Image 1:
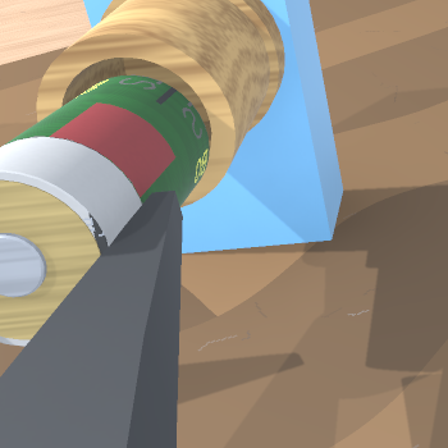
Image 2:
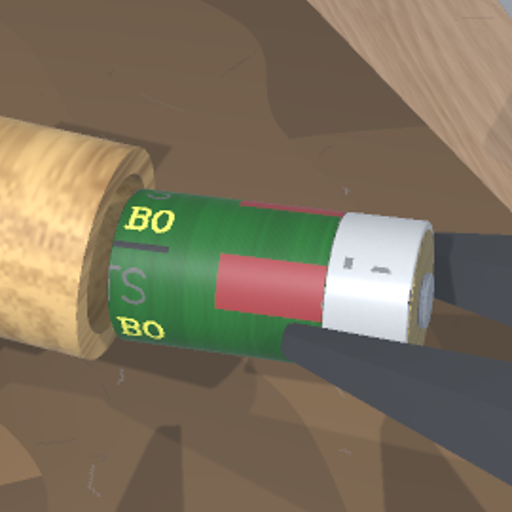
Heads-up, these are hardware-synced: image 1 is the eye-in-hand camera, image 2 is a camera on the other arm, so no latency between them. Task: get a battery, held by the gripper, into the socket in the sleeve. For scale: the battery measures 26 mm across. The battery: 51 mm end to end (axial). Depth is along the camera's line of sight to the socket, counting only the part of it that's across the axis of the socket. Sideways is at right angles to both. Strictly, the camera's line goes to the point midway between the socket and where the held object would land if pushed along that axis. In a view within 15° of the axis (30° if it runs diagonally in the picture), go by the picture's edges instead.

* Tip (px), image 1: (140, 141)
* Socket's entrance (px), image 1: (136, 127)
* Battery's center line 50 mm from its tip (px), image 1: (12, 263)
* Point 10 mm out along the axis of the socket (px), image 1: (118, 150)
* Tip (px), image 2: (132, 263)
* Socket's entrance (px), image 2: (117, 253)
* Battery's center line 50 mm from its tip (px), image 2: (421, 300)
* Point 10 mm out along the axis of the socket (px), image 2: (173, 267)
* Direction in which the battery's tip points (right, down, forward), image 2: [-0.97, -0.11, 0.22]
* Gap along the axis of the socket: 2 mm
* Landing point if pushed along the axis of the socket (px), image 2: (118, 260)
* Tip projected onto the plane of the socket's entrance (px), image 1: (144, 136)

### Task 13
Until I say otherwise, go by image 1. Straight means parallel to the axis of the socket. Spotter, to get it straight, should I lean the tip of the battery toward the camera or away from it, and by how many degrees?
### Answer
Toward the camera, 5°

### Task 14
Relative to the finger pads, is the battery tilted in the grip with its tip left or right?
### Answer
Left

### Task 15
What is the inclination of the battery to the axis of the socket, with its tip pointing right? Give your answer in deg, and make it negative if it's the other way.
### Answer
4

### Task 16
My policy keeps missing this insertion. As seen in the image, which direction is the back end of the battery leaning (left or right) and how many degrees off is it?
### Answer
Left, 4 degrees

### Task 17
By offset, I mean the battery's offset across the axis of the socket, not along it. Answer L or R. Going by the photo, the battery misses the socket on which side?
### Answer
R

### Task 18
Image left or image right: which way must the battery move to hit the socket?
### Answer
Image left

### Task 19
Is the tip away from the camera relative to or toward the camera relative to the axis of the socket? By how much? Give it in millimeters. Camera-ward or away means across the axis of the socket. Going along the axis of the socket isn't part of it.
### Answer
Away, 1 mm

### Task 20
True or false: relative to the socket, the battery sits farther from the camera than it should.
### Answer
True

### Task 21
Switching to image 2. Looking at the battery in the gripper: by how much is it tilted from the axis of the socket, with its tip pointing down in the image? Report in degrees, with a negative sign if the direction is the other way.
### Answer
6
